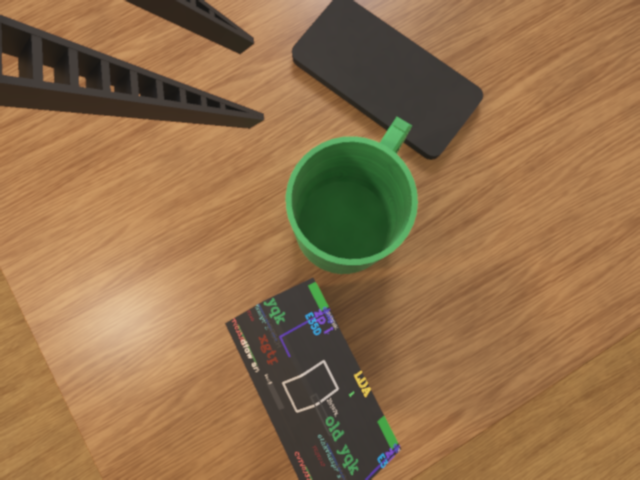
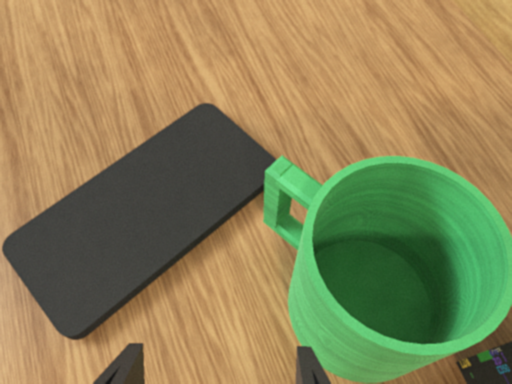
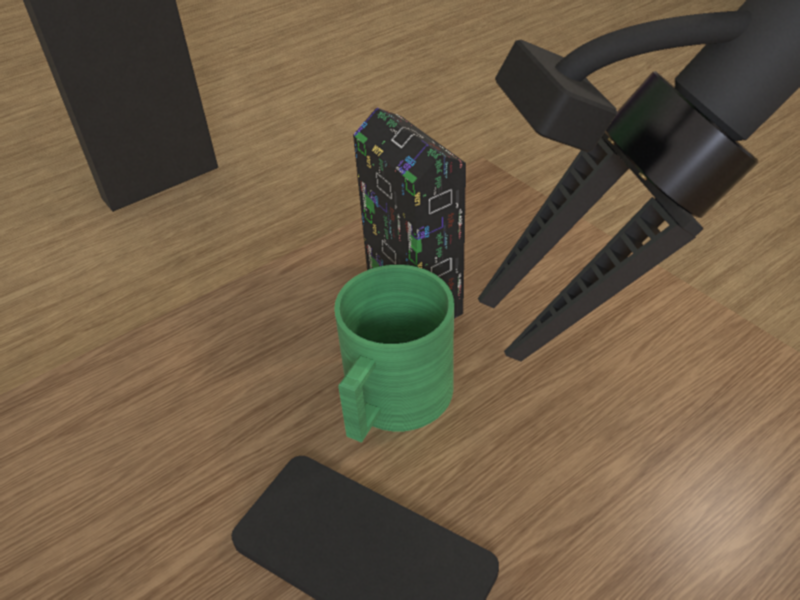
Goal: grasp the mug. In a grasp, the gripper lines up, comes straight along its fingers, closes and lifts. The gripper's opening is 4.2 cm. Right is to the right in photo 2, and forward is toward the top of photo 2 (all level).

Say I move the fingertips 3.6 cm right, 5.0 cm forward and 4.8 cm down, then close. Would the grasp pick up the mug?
Yes

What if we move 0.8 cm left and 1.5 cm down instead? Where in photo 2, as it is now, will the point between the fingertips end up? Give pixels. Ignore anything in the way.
[196, 372]

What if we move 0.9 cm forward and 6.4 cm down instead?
[231, 364]

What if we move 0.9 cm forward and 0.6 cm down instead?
[222, 337]

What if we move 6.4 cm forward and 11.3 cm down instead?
[238, 275]

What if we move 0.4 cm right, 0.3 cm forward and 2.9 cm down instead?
[237, 369]

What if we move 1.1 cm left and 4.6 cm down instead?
[198, 383]

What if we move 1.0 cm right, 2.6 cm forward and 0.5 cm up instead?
[255, 270]
